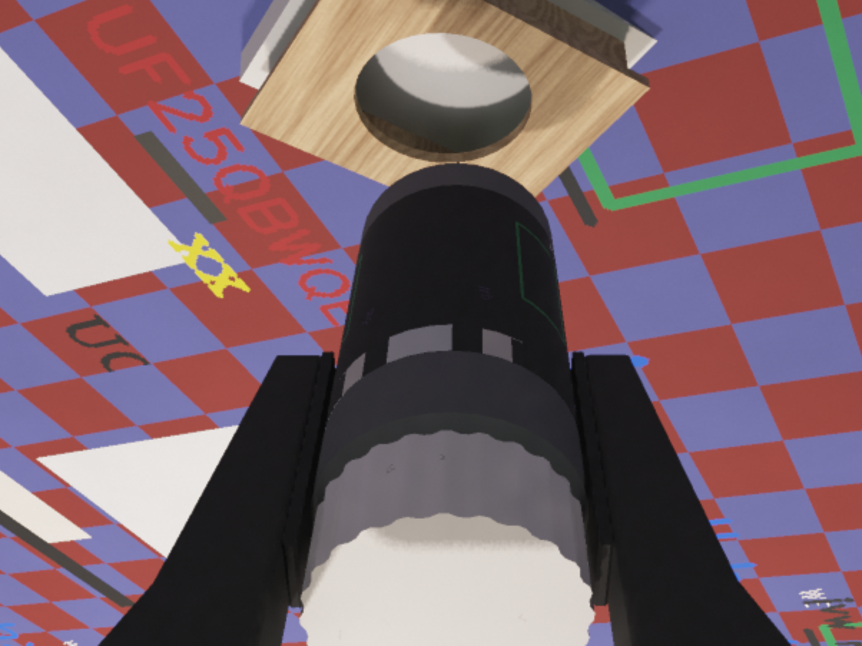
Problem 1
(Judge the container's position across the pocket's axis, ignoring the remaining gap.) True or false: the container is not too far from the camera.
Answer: False
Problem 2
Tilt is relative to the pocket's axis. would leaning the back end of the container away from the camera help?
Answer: yes
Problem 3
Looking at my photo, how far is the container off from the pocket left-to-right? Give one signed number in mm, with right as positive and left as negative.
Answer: +4.3 mm
